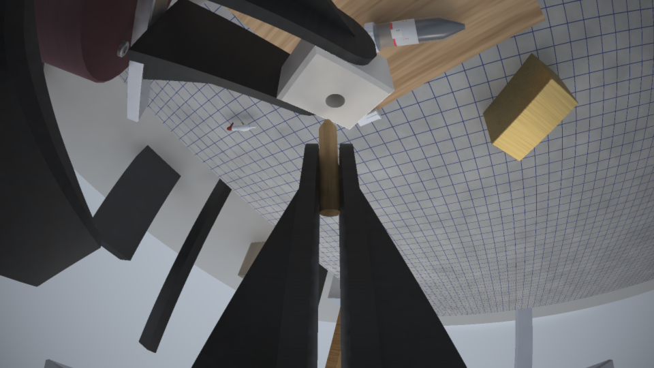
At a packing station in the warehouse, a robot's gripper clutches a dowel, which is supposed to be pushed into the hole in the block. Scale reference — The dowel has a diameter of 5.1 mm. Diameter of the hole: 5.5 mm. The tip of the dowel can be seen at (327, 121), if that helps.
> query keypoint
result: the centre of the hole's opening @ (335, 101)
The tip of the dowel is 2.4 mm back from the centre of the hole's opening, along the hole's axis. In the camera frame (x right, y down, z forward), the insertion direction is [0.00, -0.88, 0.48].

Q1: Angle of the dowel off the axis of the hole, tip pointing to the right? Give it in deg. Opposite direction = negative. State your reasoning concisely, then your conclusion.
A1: Tip at (327, 121)
20 mm back along its center line: (329, 181)
If it were straight, that would be at (328, 180)
The difference has a component of 0.9 px to the right
At about 3.95 px/mm, that's 0.9 / 3.95 = 0.2 mm
Its tail end leans asin(0.2 / 20) = 1° that way, so its tip points to the left
Answer: -1

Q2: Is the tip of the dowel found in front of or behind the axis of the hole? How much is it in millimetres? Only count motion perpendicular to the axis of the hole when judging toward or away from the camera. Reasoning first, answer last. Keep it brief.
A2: Tip at (327, 121), hole at (335, 101)
Gap along the axis ≈ 2.4 mm
Pushed straight in, it lands at (327, 115)
Its miss has a component of 13.9 px away from the viewer
Scale that way ≈ 2.4 px/mm
Offset = 13.9 / 2.4 = 5.8 mm
Answer: 5.8 mm behind

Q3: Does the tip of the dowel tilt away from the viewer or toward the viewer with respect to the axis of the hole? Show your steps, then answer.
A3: If it were straight, the dowel would be seen about 48° from end-on
It's seen about 50° from end-on
Its tail end leans 50 - 48 = 2° away from the viewer, so its tip points toward the viewer
Answer: toward

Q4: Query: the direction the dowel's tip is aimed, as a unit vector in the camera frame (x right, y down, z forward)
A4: [-0.02, -0.89, 0.45]

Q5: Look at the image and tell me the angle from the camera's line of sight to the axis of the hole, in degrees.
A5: 44
